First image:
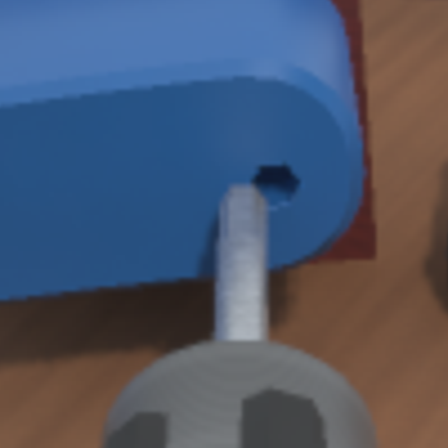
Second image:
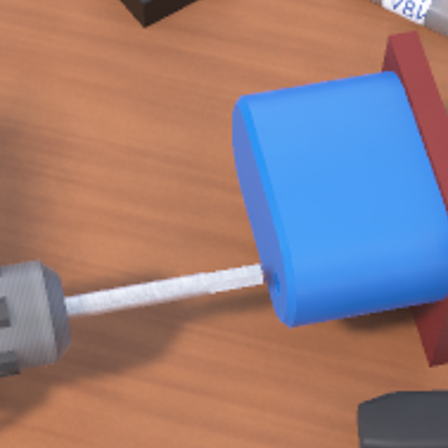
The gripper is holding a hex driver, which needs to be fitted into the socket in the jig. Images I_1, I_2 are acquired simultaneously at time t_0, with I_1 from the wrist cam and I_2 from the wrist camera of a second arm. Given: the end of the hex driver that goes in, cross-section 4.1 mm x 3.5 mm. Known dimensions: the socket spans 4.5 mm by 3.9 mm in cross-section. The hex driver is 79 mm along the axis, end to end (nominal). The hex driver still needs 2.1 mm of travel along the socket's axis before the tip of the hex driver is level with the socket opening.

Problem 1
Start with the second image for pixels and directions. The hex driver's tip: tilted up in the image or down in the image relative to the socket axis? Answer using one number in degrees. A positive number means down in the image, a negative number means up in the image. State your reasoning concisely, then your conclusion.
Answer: Tip at (261, 273)
30 mm back along its center line: (97, 303)
If it were straight, that would be at (97, 303)
The difference has a component of 0.0 px up in the image
At about 5.67 px/mm, that's 0.0 / 5.67 = 0.0 mm
Its back end leans asin(0.0 / 30) = 0° that way
So: 0
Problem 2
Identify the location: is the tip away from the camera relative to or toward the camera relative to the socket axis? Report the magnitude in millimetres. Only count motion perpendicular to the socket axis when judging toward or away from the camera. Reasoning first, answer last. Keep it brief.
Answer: The second image: tip at (261, 273), socket at (276, 283)
The first image: tip at (243, 202), socket at (274, 186)
Let g be the gap along the axis, d the offset away from the second image's camera, and s the offset downward in the second image
s ≈ -2.2 mm
In the second image it looks 2.4 mm out along the axis: 0.98 g + 0.18 d = 2.4
In the first image it looks 1.3 mm out along the axis: 0.43 g + 0.8 d + 0.41 s = 1.3
Solving: g = 2.2 mm, d = 1.6 mm
So: away, 1.6 mm
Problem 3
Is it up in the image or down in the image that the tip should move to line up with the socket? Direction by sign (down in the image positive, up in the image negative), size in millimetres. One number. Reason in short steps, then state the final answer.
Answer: Tip at (261, 273), socket at (276, 283)
Gap along the axis ≈ 2.1 mm
Pushed straight in, it lands at (273, 271)
Its miss has a component of 12.5 px up in the image
Scale that way ≈ 5.63 px/mm
Offset = 12.5 / 5.63 = 2.2 mm
So: 2.2
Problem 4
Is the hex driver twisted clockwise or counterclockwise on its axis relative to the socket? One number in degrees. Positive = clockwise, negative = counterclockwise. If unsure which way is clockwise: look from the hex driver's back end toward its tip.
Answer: 2
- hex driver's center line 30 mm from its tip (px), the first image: (240, 386)
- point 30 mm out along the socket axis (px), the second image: (111, 313)
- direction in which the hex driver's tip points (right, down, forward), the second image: [0.98, -0.18, 0.07]
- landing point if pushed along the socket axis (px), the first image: (243, 192)
